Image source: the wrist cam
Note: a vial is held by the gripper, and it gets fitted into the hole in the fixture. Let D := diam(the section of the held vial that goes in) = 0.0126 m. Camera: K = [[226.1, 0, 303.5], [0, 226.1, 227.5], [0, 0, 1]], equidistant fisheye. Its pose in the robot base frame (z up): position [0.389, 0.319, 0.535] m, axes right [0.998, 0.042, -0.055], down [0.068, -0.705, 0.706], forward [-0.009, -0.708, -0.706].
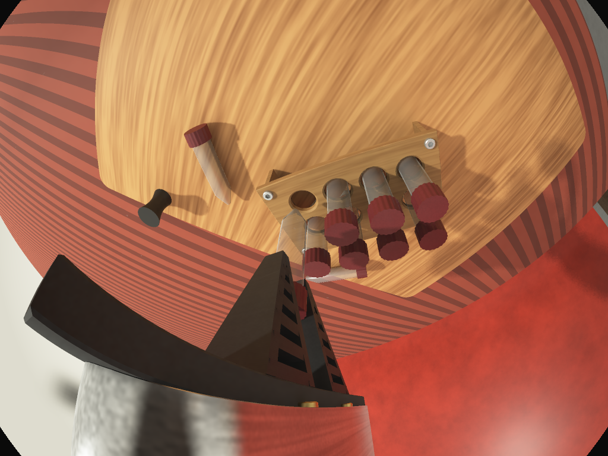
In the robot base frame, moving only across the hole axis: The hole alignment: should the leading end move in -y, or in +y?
-y

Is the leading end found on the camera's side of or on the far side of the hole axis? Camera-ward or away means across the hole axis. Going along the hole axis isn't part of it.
Camera's side

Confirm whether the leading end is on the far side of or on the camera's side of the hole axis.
Camera's side

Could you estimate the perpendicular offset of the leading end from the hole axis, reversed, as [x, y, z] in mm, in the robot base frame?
[3.6, -2.5, 0.0]

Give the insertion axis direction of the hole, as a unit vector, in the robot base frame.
[0.00, 0.00, -1.00]

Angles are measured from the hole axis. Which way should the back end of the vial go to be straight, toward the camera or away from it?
Away from the camera, by 4°.

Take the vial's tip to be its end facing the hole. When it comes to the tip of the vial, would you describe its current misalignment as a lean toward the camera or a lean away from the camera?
Away
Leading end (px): (295,211)
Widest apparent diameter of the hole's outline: 26 px
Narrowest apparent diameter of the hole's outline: 20 px
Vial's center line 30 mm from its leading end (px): (290,252)
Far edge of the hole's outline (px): (302,211)
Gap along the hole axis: 11 mm
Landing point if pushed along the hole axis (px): (297,198)
